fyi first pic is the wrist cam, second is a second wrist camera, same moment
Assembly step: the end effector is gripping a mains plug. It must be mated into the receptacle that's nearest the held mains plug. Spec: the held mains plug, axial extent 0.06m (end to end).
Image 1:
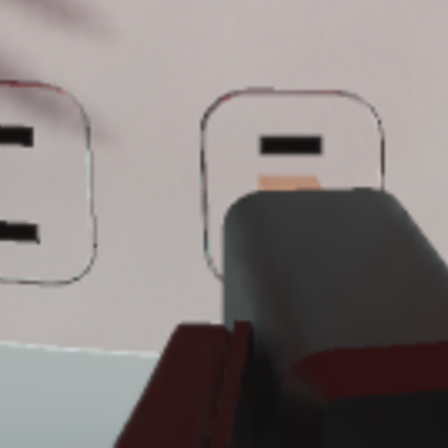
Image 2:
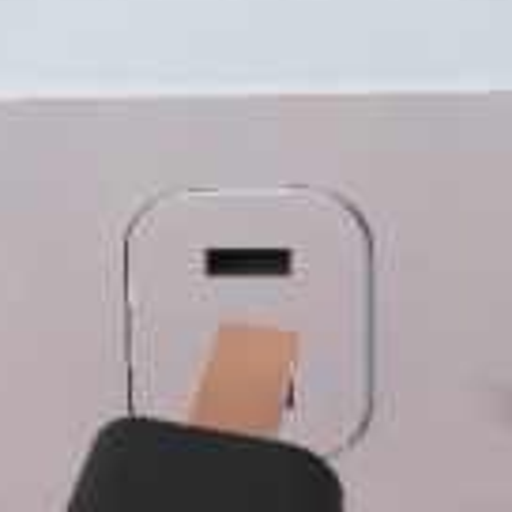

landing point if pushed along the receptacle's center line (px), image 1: (293, 202)
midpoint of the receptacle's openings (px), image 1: (292, 195)
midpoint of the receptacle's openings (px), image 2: (249, 329)
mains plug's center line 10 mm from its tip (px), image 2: (236, 486)

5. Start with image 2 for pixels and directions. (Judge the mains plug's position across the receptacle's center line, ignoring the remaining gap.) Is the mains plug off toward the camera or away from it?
toward

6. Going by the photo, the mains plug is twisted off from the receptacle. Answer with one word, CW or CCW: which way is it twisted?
CW

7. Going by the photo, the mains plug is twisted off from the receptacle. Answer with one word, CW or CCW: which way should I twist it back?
CCW
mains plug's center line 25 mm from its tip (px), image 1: (323, 317)
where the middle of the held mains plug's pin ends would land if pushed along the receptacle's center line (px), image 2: (249, 320)
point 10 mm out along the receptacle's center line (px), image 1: (285, 222)
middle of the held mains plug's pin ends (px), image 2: (257, 403)
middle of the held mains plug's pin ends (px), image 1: (285, 233)
